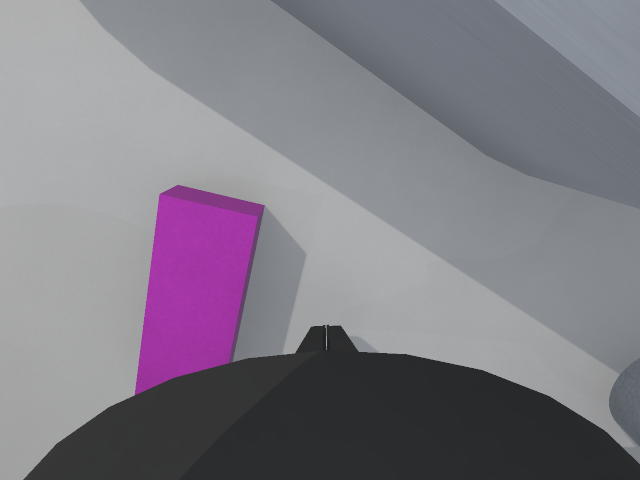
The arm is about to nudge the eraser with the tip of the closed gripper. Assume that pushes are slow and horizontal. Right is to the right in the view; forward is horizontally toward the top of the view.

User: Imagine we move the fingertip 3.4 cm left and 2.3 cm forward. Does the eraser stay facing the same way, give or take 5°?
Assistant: No

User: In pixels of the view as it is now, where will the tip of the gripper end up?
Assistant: (187, 252)

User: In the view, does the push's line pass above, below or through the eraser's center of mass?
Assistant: Above it

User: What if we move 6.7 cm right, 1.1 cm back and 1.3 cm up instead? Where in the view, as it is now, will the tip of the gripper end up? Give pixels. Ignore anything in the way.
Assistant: (607, 400)
